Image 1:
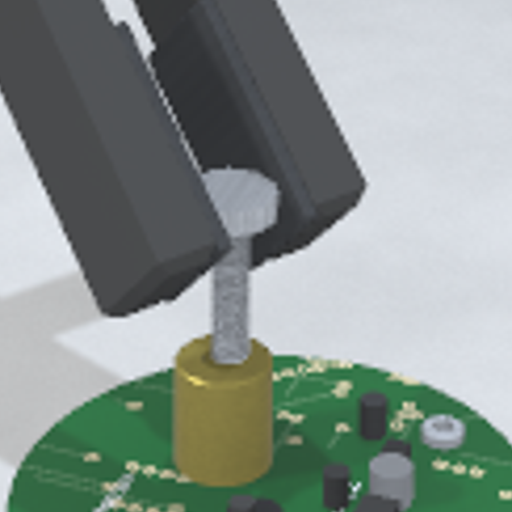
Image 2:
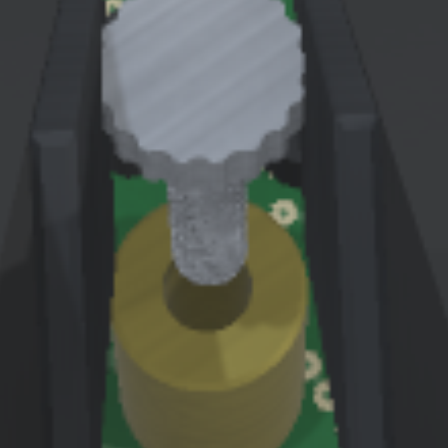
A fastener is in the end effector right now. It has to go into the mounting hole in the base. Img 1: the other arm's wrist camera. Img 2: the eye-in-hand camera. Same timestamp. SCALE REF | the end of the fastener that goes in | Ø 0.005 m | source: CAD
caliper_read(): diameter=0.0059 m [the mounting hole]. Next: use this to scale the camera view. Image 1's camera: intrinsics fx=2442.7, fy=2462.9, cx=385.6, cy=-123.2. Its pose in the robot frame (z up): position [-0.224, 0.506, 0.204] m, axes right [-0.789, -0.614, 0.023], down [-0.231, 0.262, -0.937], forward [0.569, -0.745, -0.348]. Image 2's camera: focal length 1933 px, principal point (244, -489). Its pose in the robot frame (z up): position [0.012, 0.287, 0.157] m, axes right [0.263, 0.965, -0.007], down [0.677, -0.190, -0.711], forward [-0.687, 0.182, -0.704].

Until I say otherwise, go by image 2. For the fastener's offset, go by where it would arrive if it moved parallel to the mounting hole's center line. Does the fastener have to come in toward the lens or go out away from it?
in
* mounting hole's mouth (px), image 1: (223, 357)
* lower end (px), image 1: (230, 354)
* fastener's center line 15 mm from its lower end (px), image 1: (230, 251)
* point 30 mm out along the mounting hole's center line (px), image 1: (223, 149)
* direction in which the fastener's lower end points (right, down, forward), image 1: [-0.02, 0.94, 0.35]
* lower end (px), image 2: (209, 249)
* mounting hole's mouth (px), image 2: (207, 286)
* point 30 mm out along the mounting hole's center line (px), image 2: (195, 47)
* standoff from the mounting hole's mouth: 1 mm
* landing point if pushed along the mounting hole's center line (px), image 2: (210, 259)
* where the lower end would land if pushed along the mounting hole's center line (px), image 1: (230, 364)
